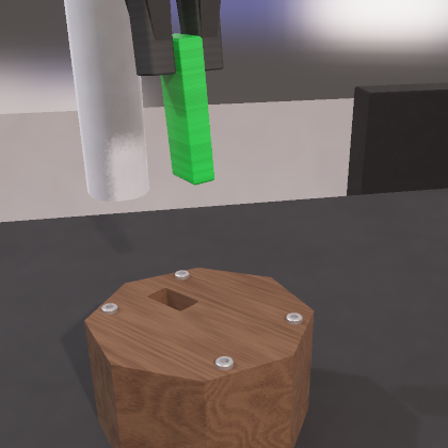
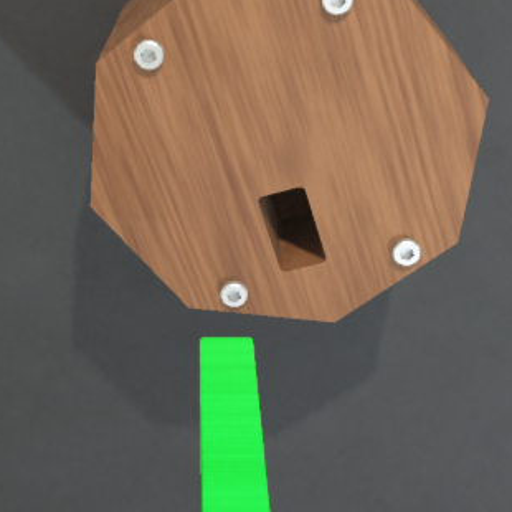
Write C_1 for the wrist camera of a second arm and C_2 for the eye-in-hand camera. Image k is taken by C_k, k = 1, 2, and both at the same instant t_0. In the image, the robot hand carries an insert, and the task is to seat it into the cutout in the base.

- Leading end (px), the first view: [193, 178]
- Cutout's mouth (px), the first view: [172, 299]
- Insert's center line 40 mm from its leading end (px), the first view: [180, 58]
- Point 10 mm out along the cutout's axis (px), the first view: [171, 274]
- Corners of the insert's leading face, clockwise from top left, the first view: [174, 175], [192, 171], [213, 180], [194, 185]
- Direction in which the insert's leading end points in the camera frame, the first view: [0.07, 0.87, 0.48]
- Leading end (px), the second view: [225, 377]
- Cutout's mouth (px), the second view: [292, 230]
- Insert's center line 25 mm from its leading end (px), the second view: [232, 497]
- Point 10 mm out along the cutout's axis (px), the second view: [294, 255]
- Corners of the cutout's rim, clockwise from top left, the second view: [256, 198], [303, 185], [327, 261], [281, 272]
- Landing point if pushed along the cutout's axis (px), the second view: [230, 243]
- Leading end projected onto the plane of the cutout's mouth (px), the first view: [197, 287]
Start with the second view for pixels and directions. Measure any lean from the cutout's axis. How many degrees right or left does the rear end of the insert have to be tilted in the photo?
3.3° left.
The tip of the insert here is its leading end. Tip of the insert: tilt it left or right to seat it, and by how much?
Right by 3.3°
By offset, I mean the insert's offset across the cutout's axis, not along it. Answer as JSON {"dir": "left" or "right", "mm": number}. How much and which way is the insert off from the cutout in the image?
{"dir": "left", "mm": 12.8}
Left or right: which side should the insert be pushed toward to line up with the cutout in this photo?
right
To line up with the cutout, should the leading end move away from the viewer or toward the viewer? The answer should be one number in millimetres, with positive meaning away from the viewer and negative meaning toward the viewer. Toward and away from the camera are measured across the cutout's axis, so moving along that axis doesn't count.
-2.9
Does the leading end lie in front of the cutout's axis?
No
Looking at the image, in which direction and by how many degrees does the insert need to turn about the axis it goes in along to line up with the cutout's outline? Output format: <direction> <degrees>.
counterclockwise 17.5
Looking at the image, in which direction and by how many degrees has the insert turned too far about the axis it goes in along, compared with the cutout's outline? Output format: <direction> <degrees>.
clockwise 17.5
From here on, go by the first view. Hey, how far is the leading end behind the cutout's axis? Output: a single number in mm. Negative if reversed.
8.8
